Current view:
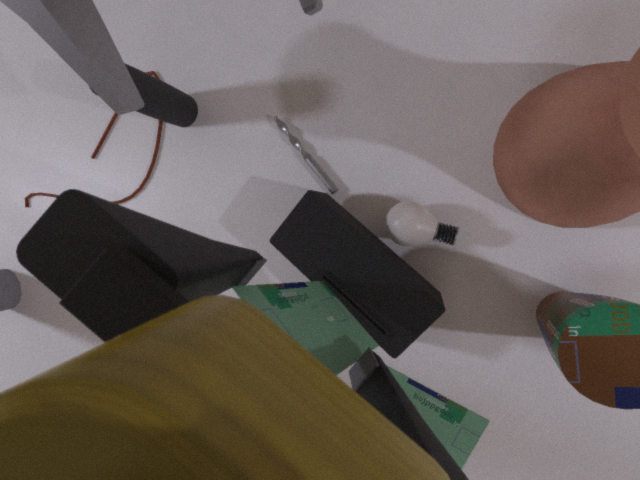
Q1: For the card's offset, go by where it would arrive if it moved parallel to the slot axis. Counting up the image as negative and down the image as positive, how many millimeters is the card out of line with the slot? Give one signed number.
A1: +2.6 mm
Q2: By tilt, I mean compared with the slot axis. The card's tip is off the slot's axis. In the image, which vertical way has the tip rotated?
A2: Down
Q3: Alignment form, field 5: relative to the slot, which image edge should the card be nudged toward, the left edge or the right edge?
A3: Right edge
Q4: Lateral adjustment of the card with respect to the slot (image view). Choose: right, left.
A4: Right
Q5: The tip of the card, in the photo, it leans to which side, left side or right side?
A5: right
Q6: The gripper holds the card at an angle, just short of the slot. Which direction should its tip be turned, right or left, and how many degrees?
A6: Left, 11 degrees
